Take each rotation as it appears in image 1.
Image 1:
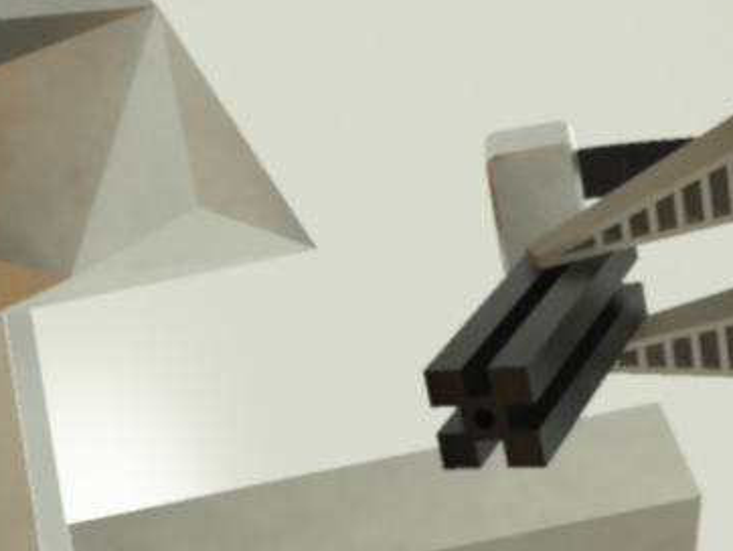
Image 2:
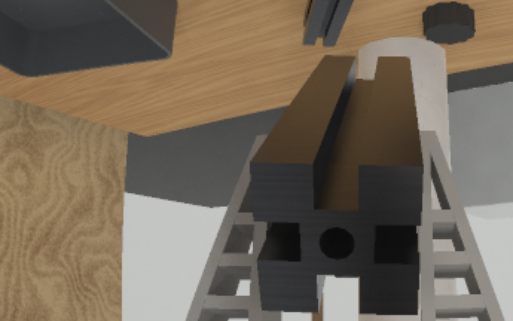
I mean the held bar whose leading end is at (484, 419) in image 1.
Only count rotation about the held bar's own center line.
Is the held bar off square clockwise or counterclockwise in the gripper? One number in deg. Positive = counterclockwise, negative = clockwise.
3
